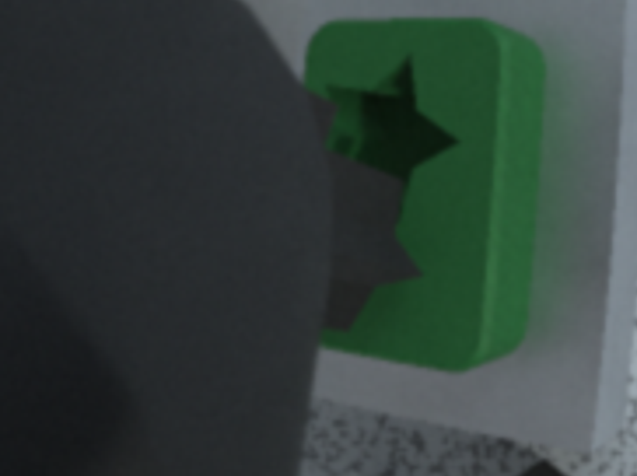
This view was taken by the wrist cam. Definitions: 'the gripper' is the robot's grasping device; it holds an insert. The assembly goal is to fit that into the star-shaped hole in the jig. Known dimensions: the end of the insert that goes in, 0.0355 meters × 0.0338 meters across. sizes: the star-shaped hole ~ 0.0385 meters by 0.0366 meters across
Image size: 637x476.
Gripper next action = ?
Tilt the insert's tail end 11° down in the image, pivoting on its tip. Roll it 12° counterclockwise, as seen from its tail end. Shift the insert 25 mm up in the image and 3 mm towards the camera. Then push it straight in.
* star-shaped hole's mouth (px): (380, 137)
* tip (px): (355, 248)
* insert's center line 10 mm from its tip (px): (331, 242)
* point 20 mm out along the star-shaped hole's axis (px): (332, 132)
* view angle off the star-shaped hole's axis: 30°
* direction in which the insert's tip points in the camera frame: [0.52, 0.27, 0.81]
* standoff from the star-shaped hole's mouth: 5 mm
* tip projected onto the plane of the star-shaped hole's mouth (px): (366, 248)
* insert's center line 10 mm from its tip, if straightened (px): (330, 250)
